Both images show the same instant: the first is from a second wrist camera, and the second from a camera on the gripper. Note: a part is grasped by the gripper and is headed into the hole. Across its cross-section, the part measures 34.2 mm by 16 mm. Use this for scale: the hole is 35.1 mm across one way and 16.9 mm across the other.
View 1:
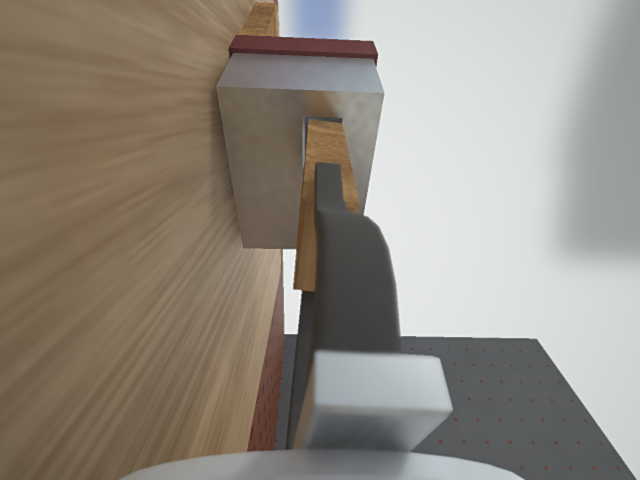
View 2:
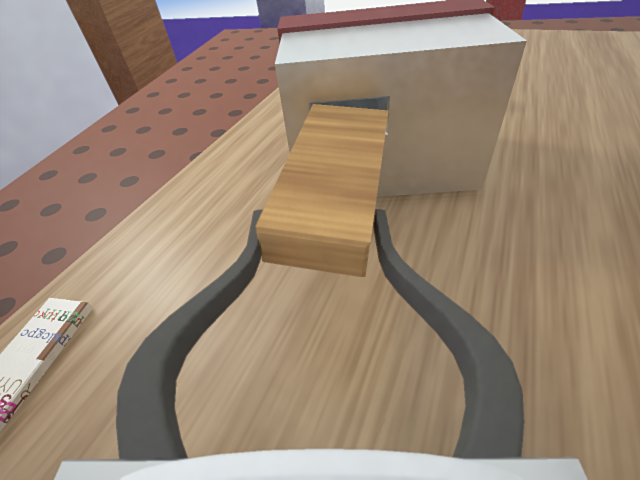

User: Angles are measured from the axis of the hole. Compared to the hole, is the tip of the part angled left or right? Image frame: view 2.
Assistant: Right.

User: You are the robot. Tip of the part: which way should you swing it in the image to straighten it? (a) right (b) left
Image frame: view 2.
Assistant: b

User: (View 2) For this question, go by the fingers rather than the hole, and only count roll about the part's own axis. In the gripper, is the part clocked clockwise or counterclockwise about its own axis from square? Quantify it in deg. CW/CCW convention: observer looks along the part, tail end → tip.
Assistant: 0 degrees

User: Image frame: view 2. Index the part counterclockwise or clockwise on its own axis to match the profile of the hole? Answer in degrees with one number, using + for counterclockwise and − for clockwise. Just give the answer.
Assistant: +5

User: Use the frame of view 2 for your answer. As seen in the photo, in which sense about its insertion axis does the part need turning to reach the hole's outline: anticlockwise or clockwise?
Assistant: anticlockwise
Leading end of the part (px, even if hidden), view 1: (321, 155)
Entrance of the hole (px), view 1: (320, 151)
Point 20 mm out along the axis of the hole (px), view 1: (321, 174)
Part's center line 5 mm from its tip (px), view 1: (321, 158)
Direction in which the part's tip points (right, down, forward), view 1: [-0.01, -0.55, 0.84]
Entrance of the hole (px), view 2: (349, 119)
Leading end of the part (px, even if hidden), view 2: (349, 122)
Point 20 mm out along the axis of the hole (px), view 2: (352, 140)
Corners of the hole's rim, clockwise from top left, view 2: (310, 104), (387, 98), (385, 132), (314, 138)
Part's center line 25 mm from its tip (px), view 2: (341, 151)
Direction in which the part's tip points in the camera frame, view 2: [0.20, -0.71, 0.68]
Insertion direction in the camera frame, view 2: [0.00, -0.71, 0.71]
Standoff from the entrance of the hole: 3.5 mm
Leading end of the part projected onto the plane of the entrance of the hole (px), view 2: (349, 119)
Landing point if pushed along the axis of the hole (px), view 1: (320, 151)

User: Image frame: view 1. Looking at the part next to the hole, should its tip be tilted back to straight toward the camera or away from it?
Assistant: Its tip should be tilted back toward the camera.

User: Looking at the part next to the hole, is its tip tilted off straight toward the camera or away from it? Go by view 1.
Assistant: Its tip is tilted off away from the camera.
